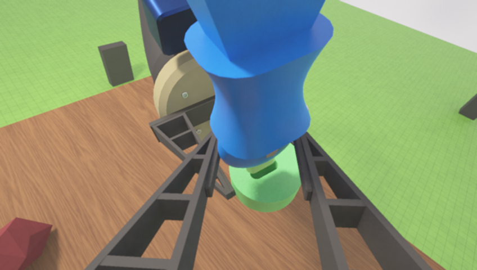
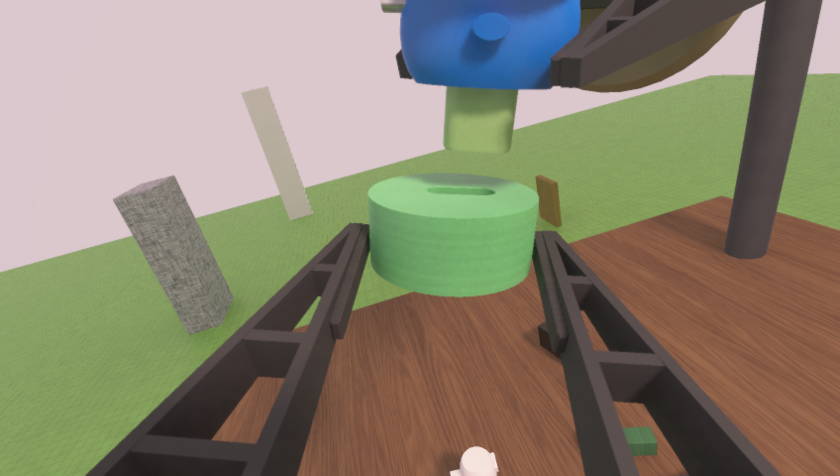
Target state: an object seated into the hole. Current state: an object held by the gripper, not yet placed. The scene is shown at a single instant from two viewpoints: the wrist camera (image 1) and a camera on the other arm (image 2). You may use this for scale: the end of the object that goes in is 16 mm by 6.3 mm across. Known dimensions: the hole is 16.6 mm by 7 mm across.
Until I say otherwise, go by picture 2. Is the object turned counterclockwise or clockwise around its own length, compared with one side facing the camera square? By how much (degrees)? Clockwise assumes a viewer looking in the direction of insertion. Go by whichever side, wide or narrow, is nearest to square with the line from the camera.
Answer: 3.0° counterclockwise
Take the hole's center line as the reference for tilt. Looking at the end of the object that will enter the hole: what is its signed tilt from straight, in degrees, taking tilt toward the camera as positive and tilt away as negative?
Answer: -3.5°
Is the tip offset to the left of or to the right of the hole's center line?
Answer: right
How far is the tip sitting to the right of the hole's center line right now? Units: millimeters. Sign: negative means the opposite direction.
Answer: 3
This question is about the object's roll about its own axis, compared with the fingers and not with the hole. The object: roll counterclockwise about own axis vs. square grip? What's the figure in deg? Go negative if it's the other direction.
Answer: 31.7
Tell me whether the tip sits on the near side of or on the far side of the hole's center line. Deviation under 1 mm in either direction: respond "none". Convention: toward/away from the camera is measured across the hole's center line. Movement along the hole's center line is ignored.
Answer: none
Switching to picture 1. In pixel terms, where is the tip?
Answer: (260, 163)
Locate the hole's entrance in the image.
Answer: (264, 168)
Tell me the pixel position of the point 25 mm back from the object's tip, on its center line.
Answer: (259, 134)
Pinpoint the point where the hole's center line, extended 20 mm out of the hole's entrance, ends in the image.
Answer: (266, 150)
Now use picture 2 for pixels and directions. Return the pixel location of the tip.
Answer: (476, 149)
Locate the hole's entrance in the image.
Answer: (460, 190)
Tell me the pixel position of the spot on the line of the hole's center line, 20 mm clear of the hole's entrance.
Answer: (465, 104)
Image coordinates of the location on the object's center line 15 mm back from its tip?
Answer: (482, 81)
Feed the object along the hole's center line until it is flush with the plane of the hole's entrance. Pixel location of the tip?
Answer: (473, 190)
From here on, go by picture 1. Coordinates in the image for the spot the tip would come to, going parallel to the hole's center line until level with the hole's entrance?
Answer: (259, 172)
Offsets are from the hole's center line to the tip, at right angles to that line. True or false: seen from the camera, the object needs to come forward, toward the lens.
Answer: False
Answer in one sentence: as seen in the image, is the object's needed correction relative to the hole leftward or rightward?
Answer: Its needed correction is rightward.
